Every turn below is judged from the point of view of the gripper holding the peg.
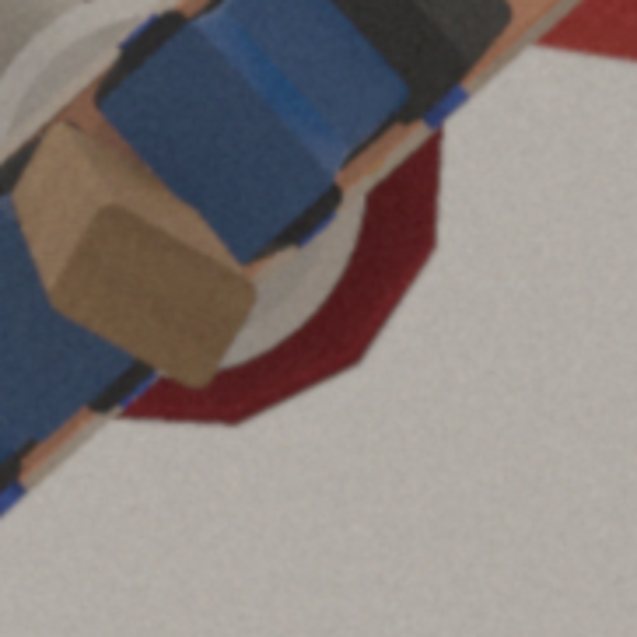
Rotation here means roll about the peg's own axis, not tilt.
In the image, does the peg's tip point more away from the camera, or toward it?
Toward
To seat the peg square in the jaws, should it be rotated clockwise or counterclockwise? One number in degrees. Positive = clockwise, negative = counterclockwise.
-18
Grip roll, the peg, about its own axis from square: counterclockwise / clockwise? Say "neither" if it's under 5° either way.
Clockwise
